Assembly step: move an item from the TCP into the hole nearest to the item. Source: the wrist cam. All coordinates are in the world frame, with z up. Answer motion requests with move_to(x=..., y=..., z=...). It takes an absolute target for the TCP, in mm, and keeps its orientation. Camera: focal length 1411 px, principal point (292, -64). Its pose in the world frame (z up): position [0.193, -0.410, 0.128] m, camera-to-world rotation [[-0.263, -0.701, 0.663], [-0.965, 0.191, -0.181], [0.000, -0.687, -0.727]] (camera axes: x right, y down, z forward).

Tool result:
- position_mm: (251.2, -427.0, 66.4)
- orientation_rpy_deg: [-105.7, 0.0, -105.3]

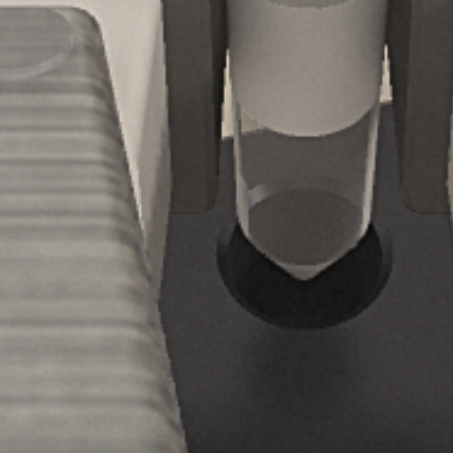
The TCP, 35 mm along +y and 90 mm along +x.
move_to(x=341.2, y=-392.0, z=66.4)
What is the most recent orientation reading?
[-105.7, 0.0, -105.3]
